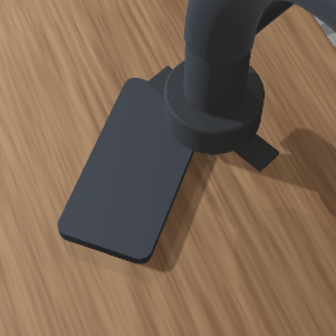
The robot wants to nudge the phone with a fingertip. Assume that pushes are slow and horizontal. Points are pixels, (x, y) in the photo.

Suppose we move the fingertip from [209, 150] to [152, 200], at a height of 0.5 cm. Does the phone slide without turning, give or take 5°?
No
